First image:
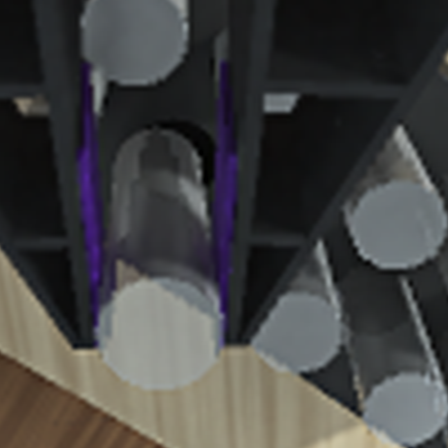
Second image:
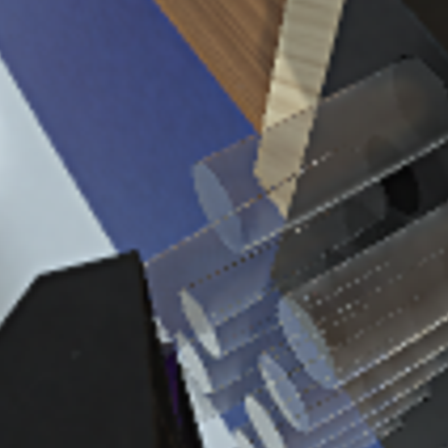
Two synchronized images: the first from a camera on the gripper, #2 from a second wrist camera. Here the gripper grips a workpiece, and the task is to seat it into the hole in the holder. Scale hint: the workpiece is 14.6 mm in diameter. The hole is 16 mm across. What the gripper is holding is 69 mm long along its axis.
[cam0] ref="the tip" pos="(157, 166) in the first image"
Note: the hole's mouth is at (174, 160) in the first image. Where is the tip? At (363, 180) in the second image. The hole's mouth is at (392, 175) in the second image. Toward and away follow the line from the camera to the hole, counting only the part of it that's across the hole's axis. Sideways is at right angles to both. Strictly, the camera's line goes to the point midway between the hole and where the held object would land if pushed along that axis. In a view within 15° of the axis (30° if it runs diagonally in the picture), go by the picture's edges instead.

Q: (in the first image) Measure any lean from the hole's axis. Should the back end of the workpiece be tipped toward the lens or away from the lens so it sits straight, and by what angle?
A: Away from the lens, 5°
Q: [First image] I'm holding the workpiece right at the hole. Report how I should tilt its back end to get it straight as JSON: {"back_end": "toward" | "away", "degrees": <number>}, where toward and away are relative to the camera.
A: {"back_end": "away", "degrees": 5}
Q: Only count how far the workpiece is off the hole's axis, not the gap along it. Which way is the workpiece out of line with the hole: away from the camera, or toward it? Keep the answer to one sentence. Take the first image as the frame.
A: It is out of line toward the camera.
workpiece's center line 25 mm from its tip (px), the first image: (158, 212)
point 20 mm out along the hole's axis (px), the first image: (174, 204)
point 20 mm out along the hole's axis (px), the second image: (299, 226)
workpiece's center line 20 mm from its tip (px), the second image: (271, 239)
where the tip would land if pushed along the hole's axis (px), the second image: (394, 163)
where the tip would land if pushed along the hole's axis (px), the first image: (158, 153)
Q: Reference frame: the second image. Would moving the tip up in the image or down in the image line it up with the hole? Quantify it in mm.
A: 2 mm down
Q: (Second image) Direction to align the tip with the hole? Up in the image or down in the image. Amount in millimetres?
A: 2 mm down
